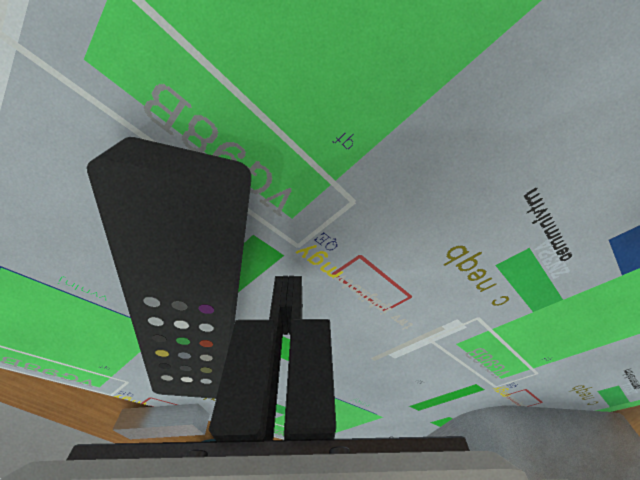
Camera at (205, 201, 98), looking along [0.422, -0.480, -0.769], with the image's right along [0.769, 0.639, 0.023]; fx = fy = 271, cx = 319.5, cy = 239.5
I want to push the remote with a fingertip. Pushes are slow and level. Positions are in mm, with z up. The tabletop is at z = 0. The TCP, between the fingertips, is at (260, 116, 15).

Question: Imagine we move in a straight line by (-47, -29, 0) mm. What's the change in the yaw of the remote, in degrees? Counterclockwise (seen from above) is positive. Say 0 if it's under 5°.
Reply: 20

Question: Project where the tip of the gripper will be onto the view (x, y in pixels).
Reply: (167, 281)

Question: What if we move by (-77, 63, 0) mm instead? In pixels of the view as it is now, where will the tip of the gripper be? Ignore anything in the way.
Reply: (180, 27)

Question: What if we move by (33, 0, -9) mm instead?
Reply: (340, 301)

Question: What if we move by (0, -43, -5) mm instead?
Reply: (245, 322)

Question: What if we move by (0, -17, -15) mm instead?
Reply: (272, 285)
